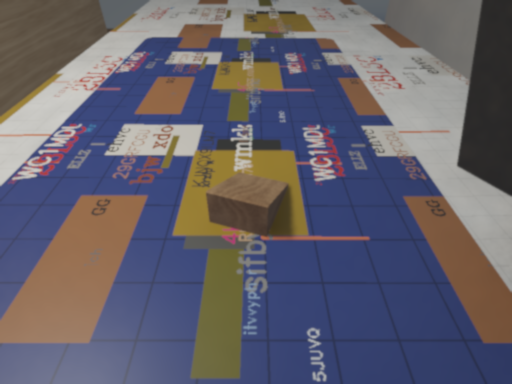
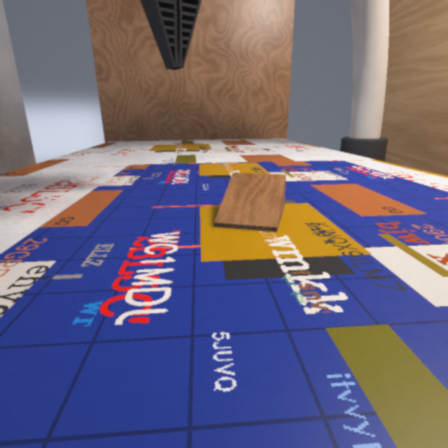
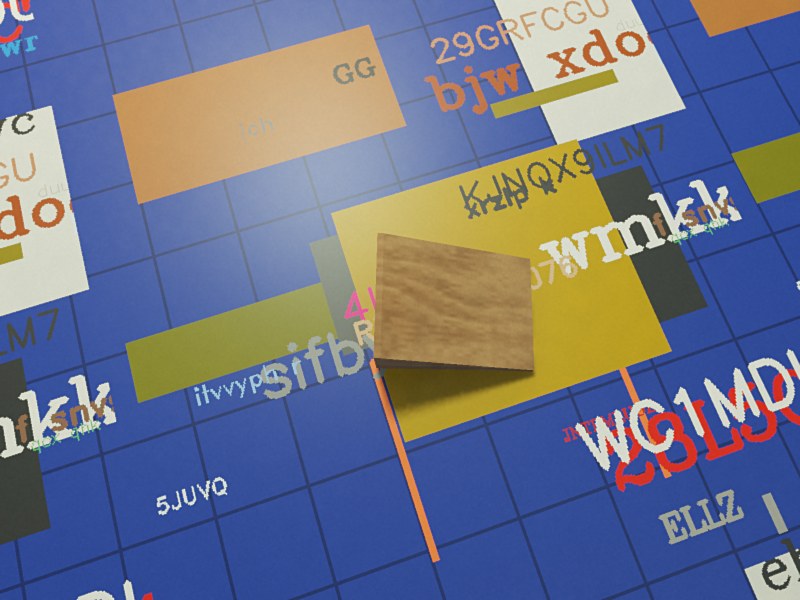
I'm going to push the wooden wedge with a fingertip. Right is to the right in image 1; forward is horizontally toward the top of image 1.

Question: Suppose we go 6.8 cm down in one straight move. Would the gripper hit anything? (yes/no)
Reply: no
